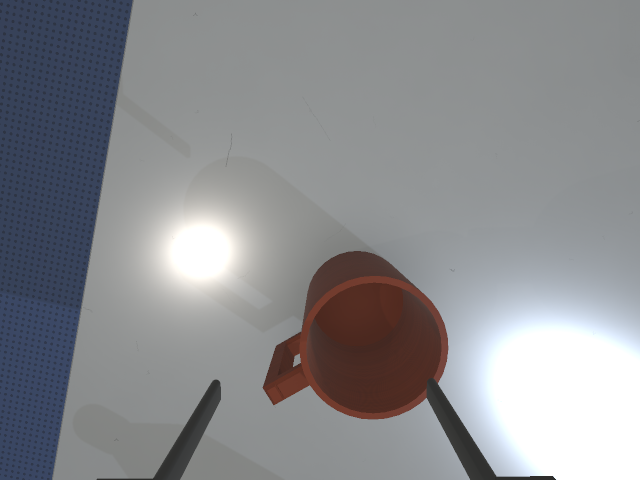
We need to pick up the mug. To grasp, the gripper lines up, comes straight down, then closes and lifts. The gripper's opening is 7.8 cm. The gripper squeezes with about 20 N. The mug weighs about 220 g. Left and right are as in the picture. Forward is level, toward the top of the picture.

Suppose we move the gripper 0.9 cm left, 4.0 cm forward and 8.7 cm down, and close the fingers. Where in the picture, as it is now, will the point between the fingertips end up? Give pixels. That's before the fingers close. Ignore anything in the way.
(307, 253)

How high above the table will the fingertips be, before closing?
5.9 cm

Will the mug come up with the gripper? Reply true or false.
false

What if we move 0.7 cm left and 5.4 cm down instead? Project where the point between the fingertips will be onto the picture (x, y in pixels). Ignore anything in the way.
(309, 338)

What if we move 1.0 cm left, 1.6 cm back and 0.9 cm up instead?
(295, 442)

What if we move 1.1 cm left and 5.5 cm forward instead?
(293, 245)

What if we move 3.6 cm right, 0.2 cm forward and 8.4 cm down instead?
(382, 317)

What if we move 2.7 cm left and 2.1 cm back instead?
(254, 441)

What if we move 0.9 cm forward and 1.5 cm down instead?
(323, 350)

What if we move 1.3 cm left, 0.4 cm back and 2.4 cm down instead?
(293, 371)
